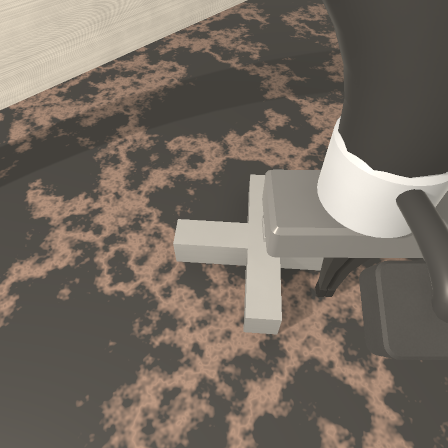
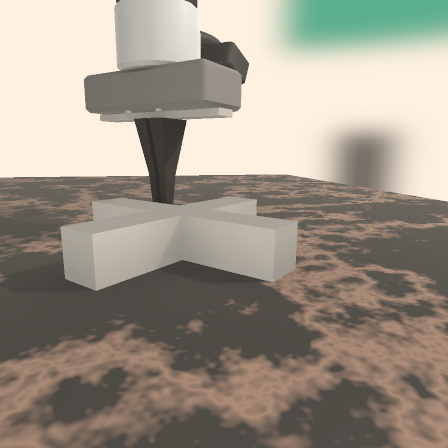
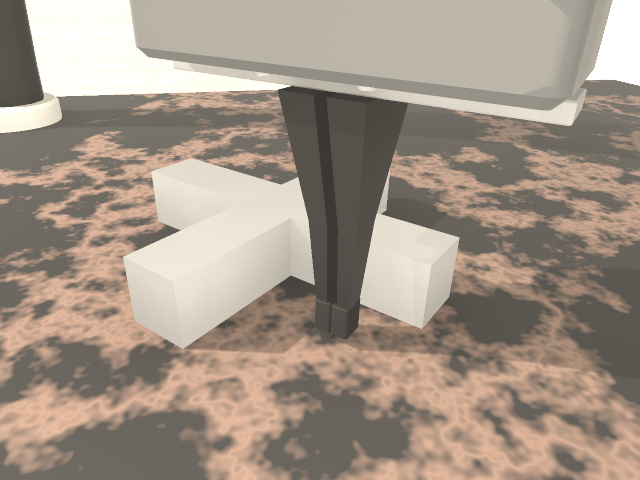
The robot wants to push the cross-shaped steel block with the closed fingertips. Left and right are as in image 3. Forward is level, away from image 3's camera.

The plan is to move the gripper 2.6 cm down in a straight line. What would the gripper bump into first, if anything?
The table
